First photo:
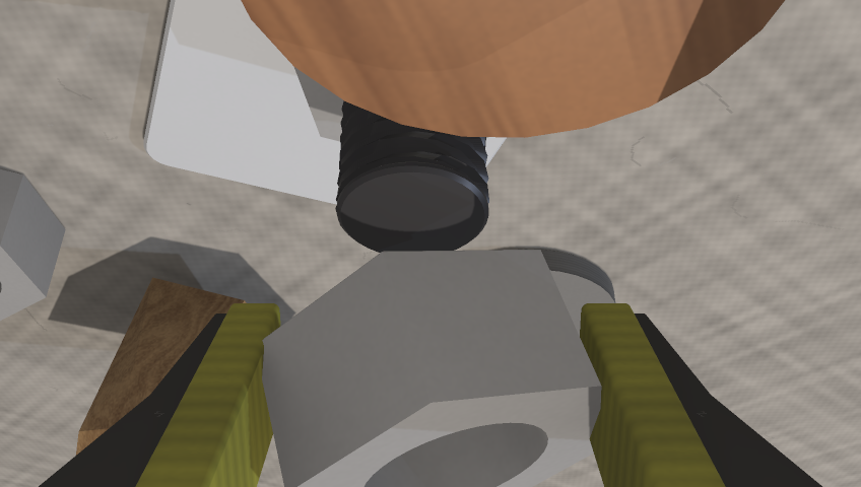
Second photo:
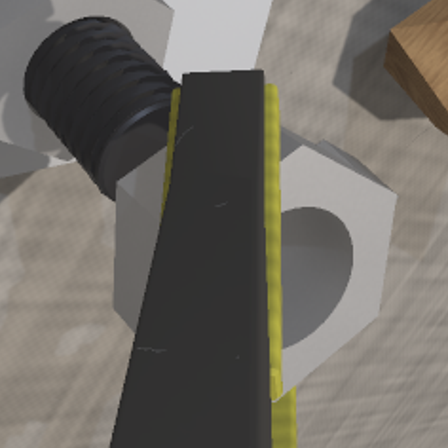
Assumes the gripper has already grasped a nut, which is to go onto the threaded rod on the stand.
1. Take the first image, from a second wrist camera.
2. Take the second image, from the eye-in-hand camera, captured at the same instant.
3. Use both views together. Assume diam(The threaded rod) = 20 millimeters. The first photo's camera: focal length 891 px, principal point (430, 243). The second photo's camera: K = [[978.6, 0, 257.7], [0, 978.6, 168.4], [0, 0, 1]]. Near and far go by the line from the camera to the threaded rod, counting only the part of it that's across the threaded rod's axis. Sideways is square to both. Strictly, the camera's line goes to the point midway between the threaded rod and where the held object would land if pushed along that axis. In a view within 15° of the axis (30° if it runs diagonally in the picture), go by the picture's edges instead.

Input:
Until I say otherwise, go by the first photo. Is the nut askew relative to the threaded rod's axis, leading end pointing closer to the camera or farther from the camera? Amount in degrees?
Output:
1 deg farther
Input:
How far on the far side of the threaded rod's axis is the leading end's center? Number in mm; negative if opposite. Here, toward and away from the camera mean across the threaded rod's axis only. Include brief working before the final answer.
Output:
The first photo: leading end at (412, 333), threaded rod at (412, 217)
The second photo: leading end at (220, 224), threaded rod at (157, 156)
Let g be the gap along the axis, d the offset away from the first photo's camera, and s the offset to the right in the first photo
s ≈ 0.1 mm
In the first photo it looks 13.4 mm out along the axis: 0.81 g + 0.59 d = 13.4
In the second photo it looks 0.1 mm across the axis (right is positive): 0.93 d + 0.36 s = 0.1
Solving: g = 16.5 mm, d = 0.1 mm
So: +0.1
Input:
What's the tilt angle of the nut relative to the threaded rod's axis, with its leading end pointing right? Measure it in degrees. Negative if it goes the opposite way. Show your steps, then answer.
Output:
Leading end at (412, 333)
10 mm back along its center line: (437, 410)
If it were straight, that would be at (410, 414)
The difference has a component of 26.1 px right
At about 9.17 px/mm, that's 26.1 / 9.17 = 2.8 mm
Its tail end leans asin(2.8 / 10) = 16° that way, so its leading end points left
So: -16
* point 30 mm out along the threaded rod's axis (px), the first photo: (409, 444)
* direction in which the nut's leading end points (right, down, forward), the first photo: [-0.28, -0.79, 0.55]
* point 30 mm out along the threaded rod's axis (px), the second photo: (276, 288)
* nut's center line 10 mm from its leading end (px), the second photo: (258, 256)
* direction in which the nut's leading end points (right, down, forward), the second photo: [-0.53, -0.38, 0.76]
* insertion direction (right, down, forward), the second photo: [-0.58, -0.58, 0.57]
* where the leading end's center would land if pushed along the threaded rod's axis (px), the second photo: (158, 155)
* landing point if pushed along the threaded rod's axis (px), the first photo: (413, 218)
